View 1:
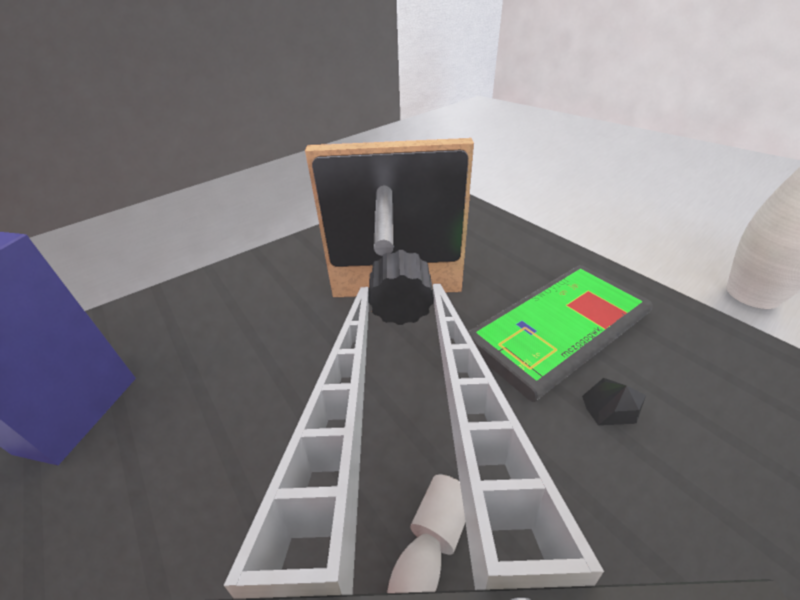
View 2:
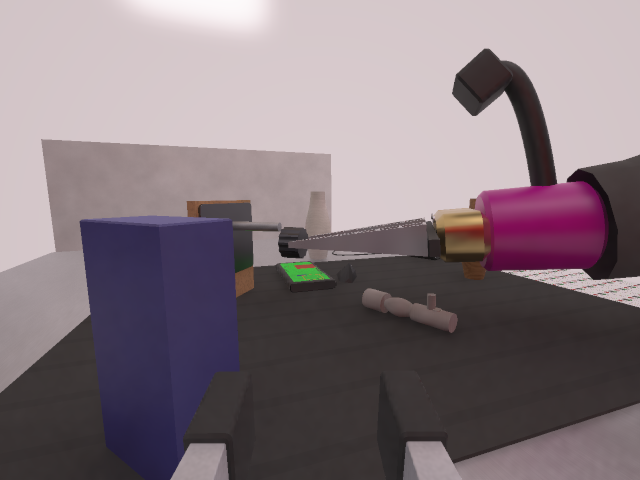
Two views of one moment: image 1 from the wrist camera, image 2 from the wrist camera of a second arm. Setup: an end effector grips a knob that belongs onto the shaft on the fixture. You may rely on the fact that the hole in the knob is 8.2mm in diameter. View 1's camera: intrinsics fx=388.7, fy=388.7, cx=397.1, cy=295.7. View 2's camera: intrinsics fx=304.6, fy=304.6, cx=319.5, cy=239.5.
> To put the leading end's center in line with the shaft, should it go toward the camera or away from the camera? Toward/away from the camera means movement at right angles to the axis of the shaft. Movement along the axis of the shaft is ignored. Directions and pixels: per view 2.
Toward
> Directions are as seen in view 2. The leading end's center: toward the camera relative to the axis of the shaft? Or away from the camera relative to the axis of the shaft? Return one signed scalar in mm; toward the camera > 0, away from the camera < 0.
-8.0
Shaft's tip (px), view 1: (383, 247)
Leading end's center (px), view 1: (400, 275)
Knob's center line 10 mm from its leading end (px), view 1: (400, 290)
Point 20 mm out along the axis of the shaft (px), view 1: (383, 277)
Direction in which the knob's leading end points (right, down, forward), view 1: [-0.02, -0.65, 0.76]
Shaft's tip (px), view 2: (279, 227)
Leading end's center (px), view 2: (284, 242)
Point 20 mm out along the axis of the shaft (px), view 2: (301, 227)
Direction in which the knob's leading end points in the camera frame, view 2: [-0.95, -0.03, 0.31]
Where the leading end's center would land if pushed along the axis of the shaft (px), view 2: (283, 242)
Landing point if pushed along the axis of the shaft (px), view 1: (399, 273)
